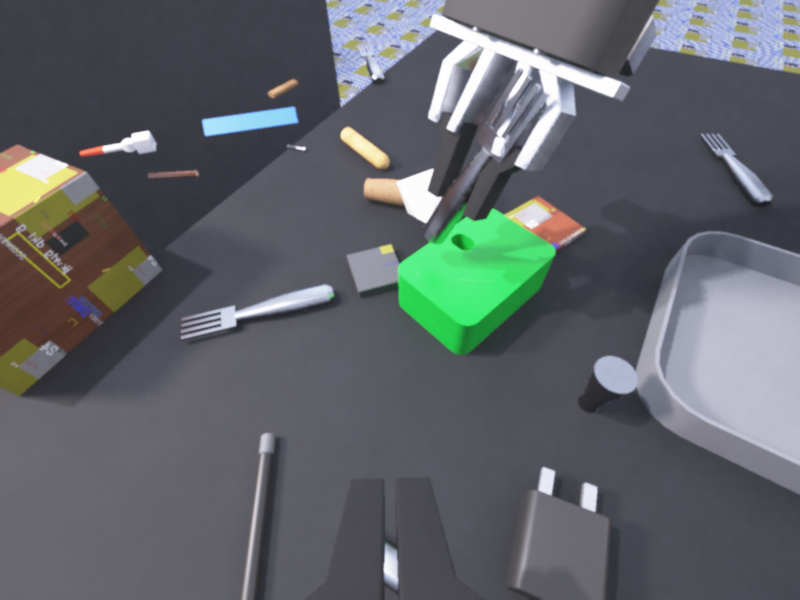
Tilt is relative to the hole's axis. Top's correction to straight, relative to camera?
1.6° away from the camera.
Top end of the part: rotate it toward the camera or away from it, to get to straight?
Away
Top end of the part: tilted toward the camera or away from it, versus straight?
Toward
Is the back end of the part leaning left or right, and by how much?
Right, 21.7°
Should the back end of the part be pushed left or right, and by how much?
Left, 21.7°
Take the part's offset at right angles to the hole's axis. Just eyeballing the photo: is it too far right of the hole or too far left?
It's too far left.
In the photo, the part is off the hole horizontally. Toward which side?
The left side
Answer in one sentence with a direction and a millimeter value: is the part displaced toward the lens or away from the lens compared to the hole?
It is displaced 18.3 mm toward the lens.
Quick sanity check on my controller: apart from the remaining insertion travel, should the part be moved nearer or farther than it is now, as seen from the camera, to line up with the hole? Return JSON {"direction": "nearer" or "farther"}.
{"direction": "farther"}
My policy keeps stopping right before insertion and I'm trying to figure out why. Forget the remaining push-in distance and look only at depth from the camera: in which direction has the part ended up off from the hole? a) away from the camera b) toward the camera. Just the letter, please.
b
